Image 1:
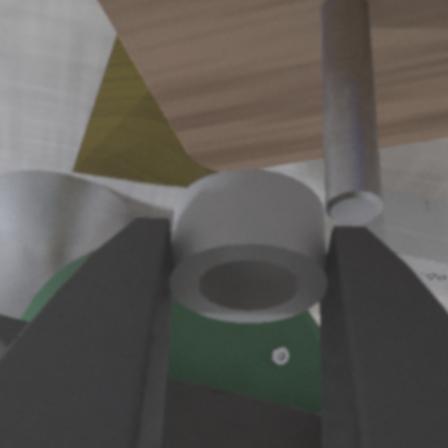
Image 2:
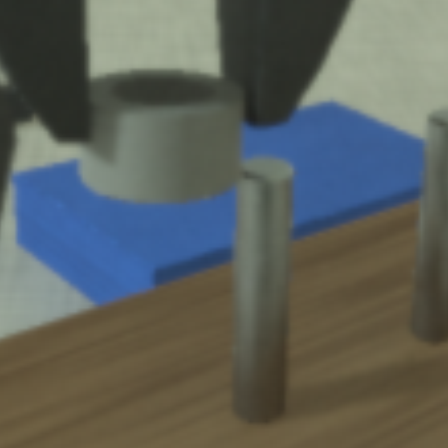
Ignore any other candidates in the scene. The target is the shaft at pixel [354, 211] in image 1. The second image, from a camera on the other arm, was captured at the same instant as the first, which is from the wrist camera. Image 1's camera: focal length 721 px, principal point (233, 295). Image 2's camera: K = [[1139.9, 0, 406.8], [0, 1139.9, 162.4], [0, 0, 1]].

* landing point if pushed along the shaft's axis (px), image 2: (162, 179)
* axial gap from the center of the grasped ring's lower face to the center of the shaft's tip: 0.1 cm
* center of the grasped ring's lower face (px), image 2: (162, 175)
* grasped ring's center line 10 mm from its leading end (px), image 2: (162, 100)
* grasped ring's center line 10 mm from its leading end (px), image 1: (248, 278)
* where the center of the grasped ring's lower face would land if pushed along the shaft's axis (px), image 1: (249, 211)
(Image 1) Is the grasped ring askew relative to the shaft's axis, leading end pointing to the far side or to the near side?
far side
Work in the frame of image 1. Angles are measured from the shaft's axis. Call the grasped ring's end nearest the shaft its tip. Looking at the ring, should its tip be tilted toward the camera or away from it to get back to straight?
toward
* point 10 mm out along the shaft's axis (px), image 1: (357, 276)
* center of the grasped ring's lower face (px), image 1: (248, 214)
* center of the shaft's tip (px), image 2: (265, 165)
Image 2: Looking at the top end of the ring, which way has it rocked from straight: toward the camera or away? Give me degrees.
Away from the camera, 2°
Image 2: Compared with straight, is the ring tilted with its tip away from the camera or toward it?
It's tilted with its tip toward the camera.
